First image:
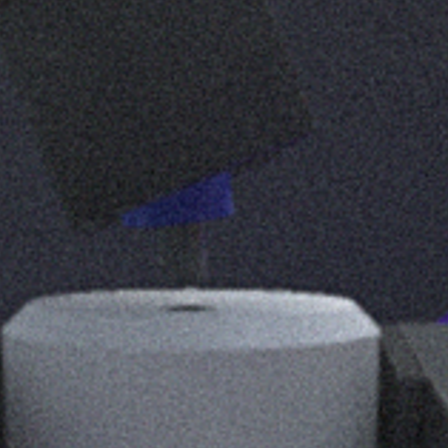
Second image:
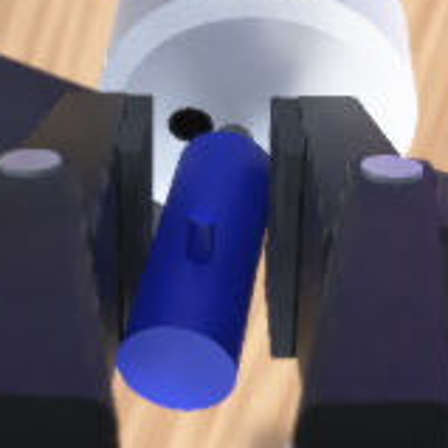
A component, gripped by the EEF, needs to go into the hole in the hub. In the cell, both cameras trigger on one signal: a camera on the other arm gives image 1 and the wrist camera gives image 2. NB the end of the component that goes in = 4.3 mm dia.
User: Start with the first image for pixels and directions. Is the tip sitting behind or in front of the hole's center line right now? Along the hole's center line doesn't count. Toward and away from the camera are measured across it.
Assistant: Behind

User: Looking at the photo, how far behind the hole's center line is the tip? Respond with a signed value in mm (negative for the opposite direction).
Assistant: 5

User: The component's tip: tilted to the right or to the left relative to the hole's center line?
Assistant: Right

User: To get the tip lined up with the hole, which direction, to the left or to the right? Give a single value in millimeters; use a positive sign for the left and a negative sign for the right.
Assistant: 0

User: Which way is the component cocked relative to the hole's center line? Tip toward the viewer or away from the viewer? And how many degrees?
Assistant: 6.2° away
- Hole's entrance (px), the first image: (189, 308)
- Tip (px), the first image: (184, 281)
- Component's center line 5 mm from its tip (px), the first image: (178, 227)
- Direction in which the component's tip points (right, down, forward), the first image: [0.11, 0.97, 0.20]
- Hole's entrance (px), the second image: (190, 125)
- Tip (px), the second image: (234, 139)
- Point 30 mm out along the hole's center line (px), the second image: (165, 347)
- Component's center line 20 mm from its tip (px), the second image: (203, 262)
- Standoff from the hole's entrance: 2 mm
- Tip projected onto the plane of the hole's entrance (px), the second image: (235, 126)
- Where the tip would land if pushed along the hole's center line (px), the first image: (184, 303)

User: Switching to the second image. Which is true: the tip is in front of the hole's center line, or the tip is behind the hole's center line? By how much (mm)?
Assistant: 0 mm
